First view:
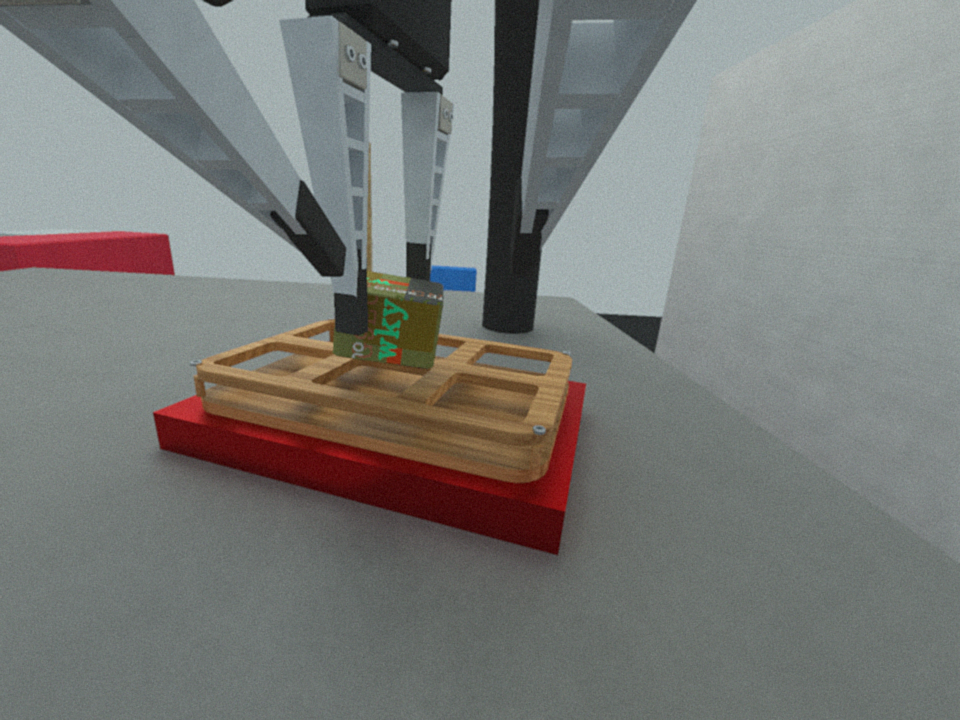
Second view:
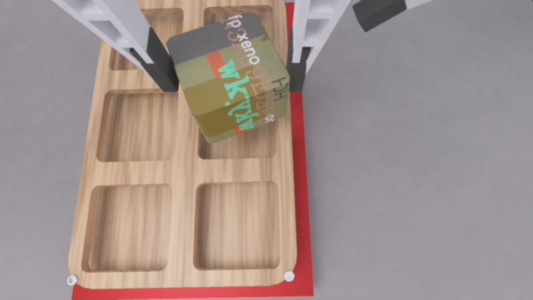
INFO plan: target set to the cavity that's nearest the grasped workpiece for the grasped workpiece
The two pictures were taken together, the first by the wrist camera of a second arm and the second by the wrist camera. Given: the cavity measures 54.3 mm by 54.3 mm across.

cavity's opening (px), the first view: [374, 374]
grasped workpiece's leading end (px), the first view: [388, 346]
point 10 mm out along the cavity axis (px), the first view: [374, 358]
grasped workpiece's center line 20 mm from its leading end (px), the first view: [392, 313]
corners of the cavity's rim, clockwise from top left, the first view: [307, 382], [359, 355], [433, 367], [394, 398]
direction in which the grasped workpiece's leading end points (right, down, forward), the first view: [-0.18, 0.92, 0.35]
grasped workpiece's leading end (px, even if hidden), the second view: [234, 96]
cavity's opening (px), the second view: [237, 121]
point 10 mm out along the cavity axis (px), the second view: [235, 115]
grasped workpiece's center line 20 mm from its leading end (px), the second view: [230, 77]
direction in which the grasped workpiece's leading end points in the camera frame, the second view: [0.02, 0.38, 0.93]
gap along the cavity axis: 19.6 mm
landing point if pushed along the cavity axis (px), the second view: [238, 108]
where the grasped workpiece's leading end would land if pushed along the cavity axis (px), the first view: [388, 377]
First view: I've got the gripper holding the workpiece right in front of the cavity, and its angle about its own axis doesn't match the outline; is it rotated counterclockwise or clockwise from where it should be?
It's rotated 22° counterclockwise from where it should be.
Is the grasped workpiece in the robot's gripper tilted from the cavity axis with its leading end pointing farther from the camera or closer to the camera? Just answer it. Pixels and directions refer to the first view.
farther
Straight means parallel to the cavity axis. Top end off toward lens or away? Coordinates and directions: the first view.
toward
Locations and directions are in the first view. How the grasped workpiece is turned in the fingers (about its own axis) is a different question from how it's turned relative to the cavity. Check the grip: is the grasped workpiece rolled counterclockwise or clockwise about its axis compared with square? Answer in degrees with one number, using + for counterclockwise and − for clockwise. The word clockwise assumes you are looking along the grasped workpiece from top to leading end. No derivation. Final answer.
+24
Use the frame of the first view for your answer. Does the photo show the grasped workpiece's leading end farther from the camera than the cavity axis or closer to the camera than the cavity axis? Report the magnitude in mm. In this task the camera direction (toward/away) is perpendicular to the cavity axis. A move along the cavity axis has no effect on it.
5.4 mm closer
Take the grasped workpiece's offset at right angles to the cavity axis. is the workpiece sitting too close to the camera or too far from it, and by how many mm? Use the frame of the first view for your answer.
too close to the camera, 5.4 mm
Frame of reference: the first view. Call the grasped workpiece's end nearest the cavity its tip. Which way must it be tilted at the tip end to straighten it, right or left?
right
